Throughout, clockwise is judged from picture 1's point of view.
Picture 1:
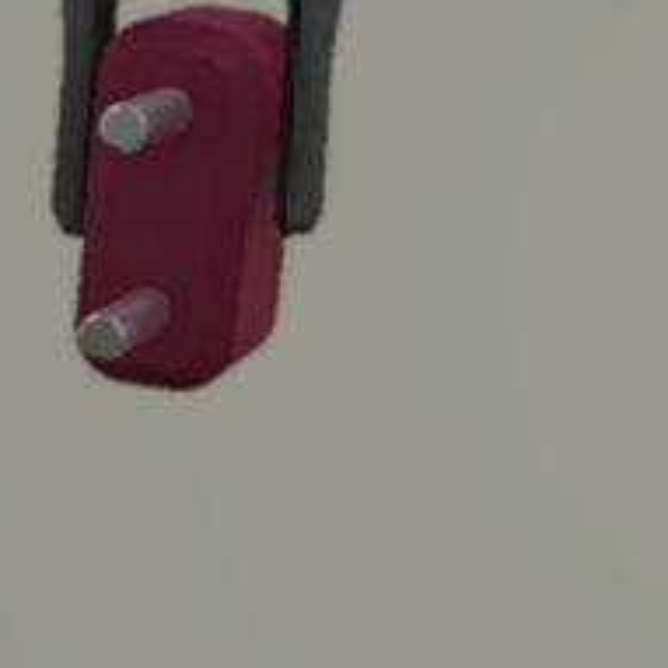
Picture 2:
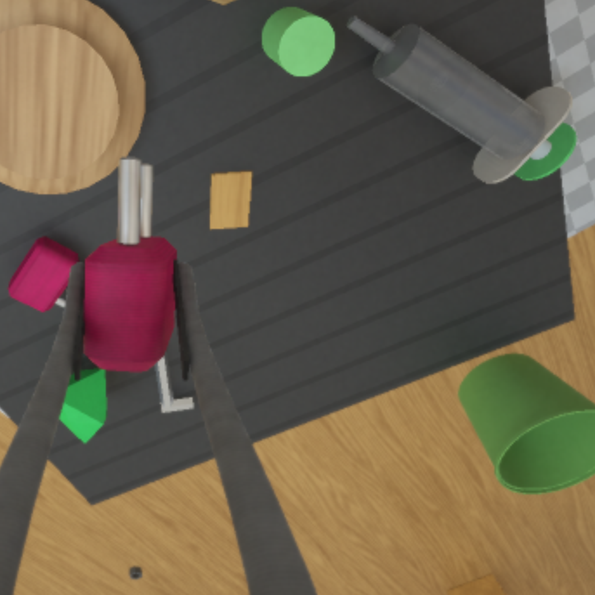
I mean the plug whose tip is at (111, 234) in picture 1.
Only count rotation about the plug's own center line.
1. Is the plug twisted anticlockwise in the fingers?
no
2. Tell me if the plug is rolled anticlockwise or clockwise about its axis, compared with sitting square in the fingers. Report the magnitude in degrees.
clockwise, 9 deg
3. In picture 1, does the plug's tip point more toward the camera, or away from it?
toward
